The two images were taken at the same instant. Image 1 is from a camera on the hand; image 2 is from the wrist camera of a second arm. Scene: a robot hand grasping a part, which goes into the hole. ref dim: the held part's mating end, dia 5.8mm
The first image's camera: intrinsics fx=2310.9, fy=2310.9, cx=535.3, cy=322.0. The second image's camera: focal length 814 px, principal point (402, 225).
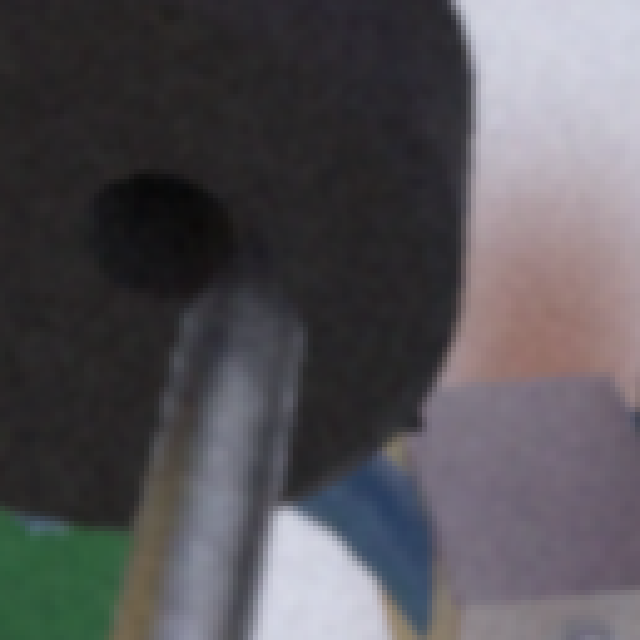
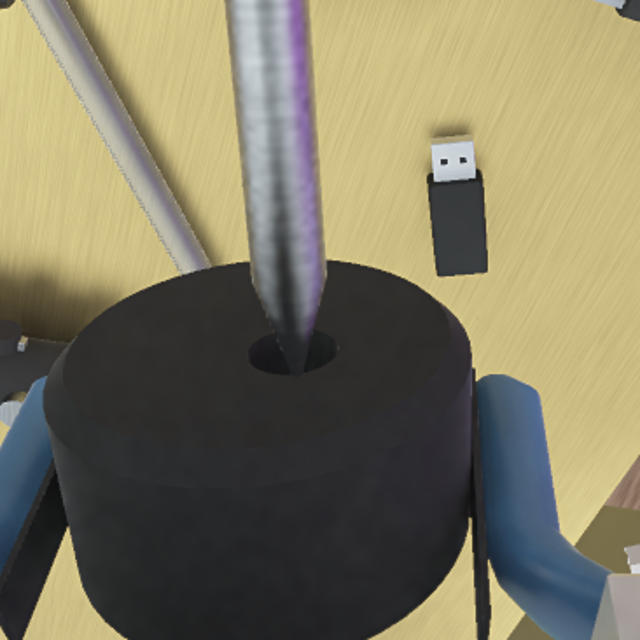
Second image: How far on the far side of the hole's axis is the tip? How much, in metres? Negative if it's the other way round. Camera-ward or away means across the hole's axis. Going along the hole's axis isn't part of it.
-0.0053
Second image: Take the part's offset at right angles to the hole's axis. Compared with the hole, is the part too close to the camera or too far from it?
Too close
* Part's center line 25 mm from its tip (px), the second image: (272, 68)
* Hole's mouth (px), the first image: (160, 237)
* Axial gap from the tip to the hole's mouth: 0.0008 m
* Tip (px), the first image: (260, 235)
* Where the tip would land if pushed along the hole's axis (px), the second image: (298, 382)
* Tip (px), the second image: (297, 374)
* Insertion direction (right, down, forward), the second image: [0.02, 0.93, 0.36]
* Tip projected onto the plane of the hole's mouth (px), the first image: (262, 226)
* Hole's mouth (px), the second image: (292, 350)
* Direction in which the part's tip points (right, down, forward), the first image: [0.01, -0.59, 0.81]
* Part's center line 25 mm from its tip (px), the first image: (197, 565)
